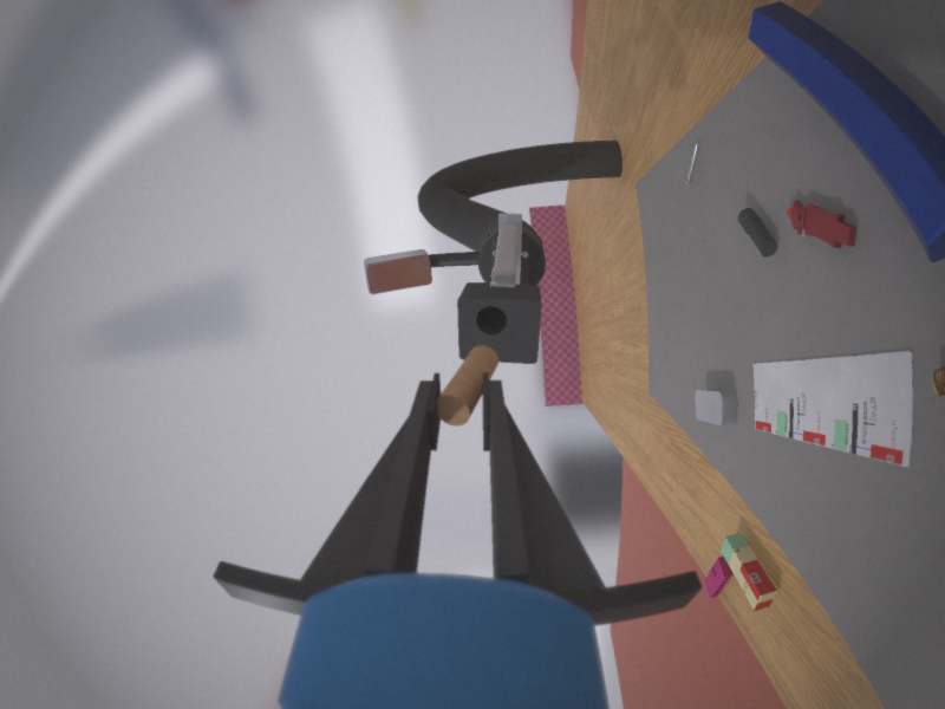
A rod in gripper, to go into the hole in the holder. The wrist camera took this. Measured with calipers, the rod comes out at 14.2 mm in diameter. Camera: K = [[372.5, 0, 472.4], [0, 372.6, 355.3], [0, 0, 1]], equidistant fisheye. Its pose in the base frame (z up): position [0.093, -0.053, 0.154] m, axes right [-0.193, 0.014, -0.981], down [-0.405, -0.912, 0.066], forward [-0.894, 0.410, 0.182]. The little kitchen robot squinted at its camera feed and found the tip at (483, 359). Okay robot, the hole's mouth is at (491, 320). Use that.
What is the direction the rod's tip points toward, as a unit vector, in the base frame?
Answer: [-0.62, 0.76, -0.19]
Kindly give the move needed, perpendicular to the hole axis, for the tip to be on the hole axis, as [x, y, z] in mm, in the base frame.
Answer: [6.4, 5.0, -2.0]
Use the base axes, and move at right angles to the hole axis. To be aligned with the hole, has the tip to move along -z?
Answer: yes
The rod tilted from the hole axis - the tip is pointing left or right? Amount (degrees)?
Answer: 9.9° right
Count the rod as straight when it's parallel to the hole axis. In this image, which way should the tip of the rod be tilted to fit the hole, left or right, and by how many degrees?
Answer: Left, 9.9 degrees
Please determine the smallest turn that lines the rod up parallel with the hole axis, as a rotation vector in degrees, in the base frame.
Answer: [8, 6, -1]
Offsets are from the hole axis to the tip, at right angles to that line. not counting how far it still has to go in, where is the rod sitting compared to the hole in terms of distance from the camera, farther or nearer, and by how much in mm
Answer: farther, 8 mm
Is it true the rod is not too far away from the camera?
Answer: No
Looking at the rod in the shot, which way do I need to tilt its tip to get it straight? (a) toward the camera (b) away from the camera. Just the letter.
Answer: b
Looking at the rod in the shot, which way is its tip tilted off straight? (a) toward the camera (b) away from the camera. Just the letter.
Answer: a
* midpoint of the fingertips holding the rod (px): (461, 391)
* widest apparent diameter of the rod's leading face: 30 px
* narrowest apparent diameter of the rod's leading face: 25 px
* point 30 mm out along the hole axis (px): (485, 346)
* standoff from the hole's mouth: 27 mm
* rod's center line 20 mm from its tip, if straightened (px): (478, 381)
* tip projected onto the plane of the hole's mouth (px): (489, 335)
